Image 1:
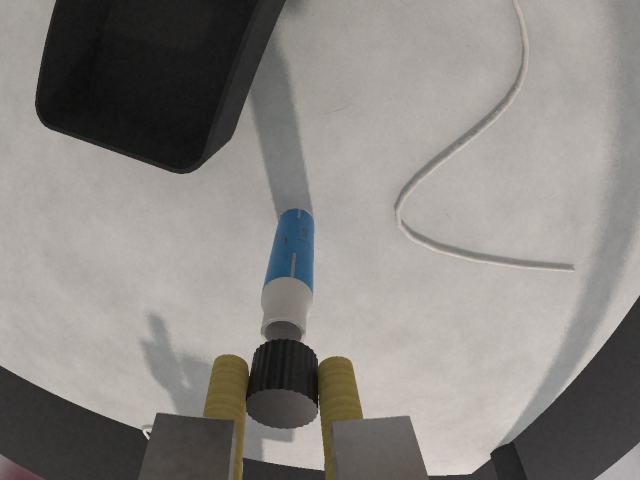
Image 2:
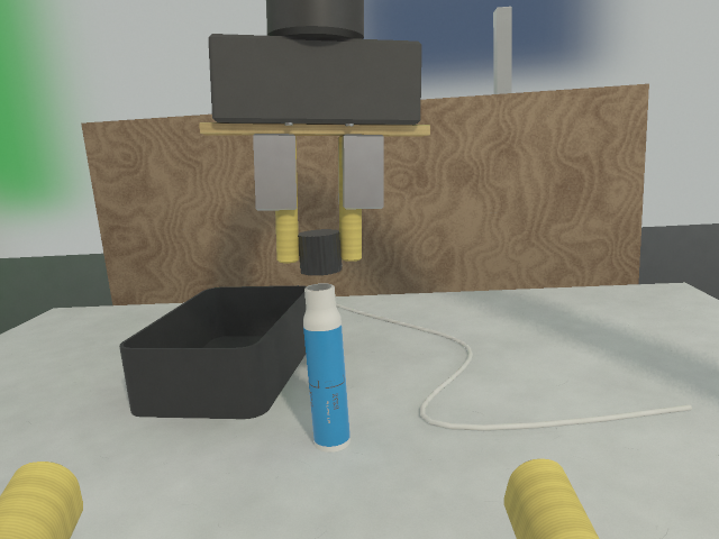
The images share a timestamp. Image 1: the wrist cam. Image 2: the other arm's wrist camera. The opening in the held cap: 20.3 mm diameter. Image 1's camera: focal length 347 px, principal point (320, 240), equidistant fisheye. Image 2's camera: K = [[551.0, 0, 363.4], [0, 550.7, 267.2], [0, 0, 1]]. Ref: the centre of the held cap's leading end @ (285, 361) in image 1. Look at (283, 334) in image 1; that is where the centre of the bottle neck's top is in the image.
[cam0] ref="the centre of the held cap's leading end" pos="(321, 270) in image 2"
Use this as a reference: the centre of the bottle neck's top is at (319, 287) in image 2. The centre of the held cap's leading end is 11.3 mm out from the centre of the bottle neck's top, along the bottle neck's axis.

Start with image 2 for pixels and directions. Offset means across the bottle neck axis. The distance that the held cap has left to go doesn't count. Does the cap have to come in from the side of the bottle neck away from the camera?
No
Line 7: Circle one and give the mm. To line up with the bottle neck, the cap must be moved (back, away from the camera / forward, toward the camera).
Back, away from the camera, 4 mm
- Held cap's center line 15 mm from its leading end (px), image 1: (282, 391)
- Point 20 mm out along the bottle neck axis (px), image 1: (279, 371)
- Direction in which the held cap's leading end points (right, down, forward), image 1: [-0.01, -0.47, 0.88]
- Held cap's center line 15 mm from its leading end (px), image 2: (319, 246)
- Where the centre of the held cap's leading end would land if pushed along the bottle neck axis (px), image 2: (322, 288)
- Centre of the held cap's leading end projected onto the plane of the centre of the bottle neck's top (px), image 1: (287, 341)
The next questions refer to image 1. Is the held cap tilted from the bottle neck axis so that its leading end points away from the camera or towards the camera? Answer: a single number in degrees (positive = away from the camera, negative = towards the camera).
0
